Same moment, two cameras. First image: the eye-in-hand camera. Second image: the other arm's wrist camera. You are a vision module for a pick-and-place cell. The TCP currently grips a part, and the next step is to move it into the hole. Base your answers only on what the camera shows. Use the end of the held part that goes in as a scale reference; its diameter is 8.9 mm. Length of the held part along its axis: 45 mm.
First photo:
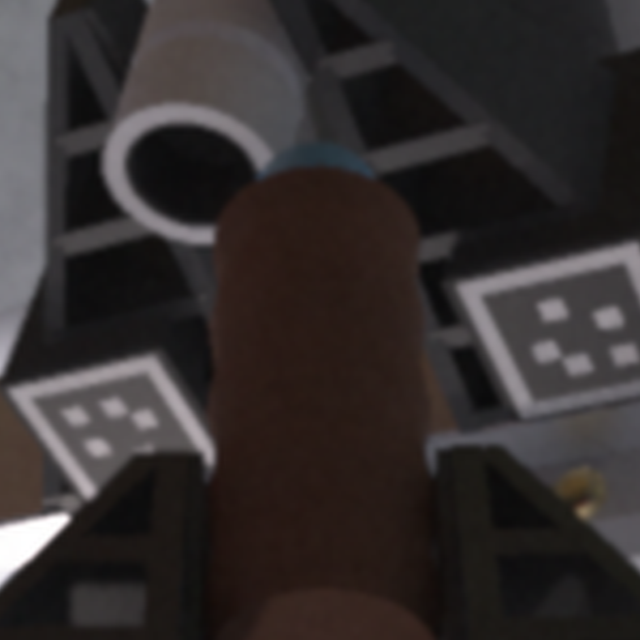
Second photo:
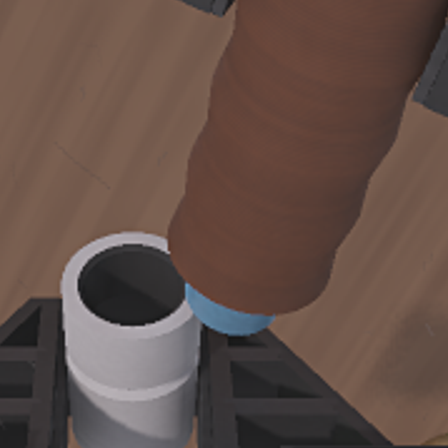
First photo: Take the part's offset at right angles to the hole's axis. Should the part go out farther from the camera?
Yes

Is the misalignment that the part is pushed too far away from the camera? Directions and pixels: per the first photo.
No

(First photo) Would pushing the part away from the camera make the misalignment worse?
No

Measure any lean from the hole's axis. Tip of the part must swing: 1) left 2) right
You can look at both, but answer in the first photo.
2

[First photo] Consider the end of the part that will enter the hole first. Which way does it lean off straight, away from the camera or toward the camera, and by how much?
Away from the camera, 6°

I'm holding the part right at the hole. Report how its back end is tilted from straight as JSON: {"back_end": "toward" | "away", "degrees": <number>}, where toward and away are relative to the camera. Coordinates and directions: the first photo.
{"back_end": "toward", "degrees": 6}

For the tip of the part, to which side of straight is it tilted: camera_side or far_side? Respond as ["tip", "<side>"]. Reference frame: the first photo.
["tip", "far_side"]

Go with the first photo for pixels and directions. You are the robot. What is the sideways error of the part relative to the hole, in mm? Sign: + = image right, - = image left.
+9 mm

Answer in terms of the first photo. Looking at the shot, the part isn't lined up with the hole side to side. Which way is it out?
Right

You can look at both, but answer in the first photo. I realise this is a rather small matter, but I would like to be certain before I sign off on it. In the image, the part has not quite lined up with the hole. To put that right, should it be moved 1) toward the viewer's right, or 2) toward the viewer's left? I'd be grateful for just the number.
2
